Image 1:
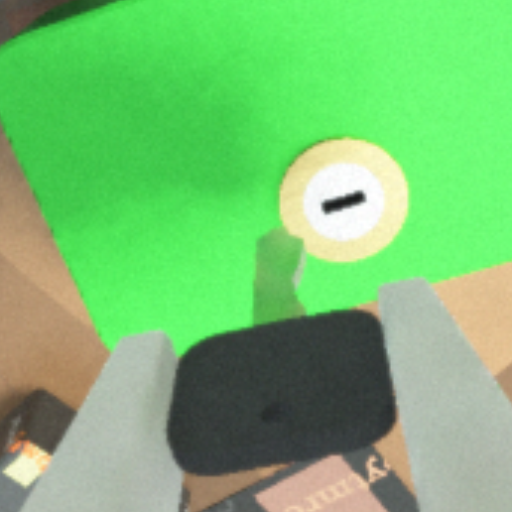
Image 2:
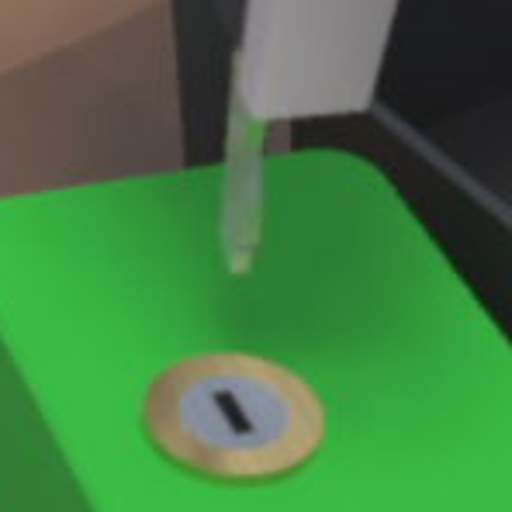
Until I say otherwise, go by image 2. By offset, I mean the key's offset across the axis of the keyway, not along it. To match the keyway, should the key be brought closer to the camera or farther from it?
Closer
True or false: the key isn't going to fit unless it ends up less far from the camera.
True
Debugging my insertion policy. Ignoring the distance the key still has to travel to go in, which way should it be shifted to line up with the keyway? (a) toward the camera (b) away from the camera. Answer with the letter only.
a
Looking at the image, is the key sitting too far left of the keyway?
Yes
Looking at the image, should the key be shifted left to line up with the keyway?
No
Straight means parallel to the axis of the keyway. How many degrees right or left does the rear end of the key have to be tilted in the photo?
3° right.
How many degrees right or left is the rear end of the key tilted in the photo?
3° left.
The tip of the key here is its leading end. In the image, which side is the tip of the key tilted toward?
Right
